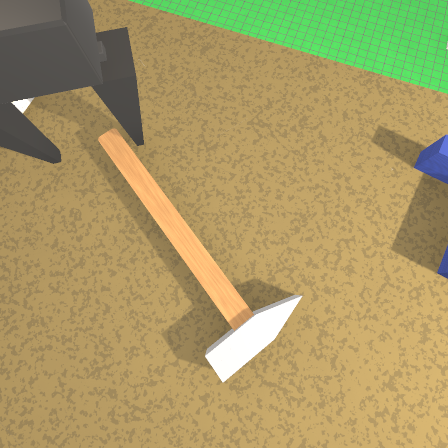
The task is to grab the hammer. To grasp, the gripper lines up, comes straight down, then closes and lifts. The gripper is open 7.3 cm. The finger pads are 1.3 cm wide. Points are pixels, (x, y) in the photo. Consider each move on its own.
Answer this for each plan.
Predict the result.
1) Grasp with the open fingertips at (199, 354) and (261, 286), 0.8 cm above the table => It's held firmly, and lifts cleanly.
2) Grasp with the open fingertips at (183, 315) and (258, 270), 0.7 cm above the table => It's held firmly, and lifts cleanly.
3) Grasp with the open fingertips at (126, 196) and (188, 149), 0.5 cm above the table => It swings in the fingers, since they grip too far from its center of mass.
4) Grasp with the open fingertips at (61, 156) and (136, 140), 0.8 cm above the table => It swings in the fingers, since they grip too far from its center of mass.
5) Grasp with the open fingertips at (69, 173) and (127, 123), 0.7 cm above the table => It swings in the fingers, since they grip too far from its center of mass.
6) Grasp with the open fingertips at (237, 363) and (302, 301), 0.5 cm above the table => A finger hits the hammer on the way in.
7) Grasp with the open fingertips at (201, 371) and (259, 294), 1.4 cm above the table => It's held firmly, and lifts cleanly.
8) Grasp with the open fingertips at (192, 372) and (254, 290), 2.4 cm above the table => The fingers miss it, and close on air.
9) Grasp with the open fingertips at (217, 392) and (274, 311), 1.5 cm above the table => A finger hits the hammer on the way in.
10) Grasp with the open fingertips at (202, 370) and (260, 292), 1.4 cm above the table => It's held firmly, and lifts cleanly.
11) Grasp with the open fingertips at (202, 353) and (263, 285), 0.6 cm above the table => It's held firmly, and lifts cleanly.
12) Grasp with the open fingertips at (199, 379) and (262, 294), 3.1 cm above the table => The fingers miss it, and close on air.
